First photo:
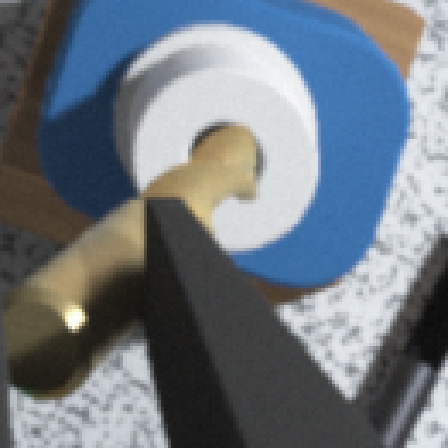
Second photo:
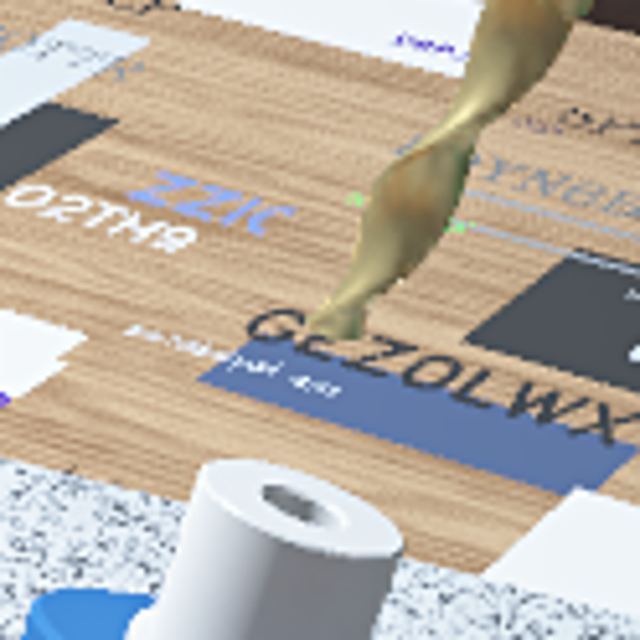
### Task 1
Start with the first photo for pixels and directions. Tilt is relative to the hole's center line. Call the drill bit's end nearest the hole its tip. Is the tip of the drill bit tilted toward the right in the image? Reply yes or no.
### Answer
yes

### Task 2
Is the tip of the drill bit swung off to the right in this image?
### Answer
Yes.

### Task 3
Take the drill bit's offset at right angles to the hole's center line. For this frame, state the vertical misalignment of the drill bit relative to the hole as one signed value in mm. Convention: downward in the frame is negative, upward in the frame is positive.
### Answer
+4.7 mm
